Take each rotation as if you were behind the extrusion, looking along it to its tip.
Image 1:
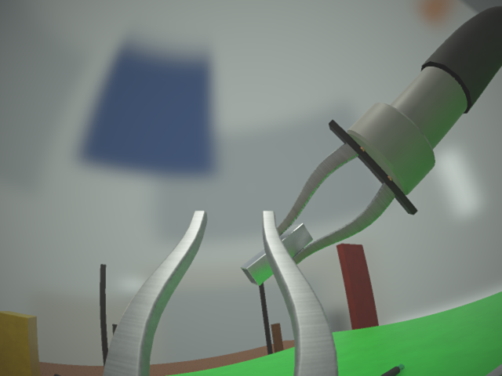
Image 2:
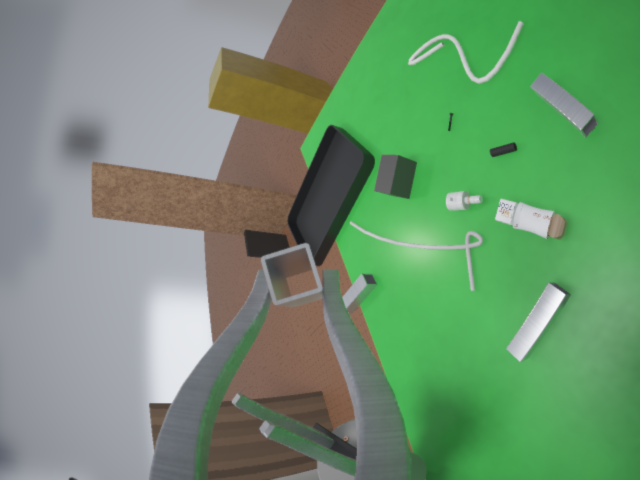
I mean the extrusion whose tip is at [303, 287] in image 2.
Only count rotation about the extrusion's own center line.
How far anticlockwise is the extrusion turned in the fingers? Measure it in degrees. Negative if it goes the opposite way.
+17
